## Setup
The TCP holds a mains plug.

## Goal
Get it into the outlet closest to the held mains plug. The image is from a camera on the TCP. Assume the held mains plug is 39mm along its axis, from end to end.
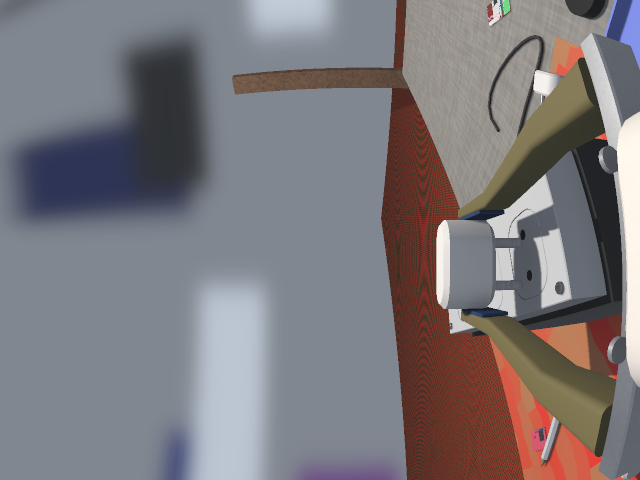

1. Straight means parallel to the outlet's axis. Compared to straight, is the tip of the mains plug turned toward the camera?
Yes
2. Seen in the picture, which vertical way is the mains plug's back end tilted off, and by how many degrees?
Up, 2°
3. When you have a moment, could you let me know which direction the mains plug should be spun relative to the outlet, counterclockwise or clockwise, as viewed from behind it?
Counterclockwise
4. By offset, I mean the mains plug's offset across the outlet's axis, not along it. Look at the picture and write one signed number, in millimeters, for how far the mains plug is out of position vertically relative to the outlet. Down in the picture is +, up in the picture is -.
+4 mm
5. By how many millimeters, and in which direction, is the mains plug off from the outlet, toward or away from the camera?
2 mm away from the camera
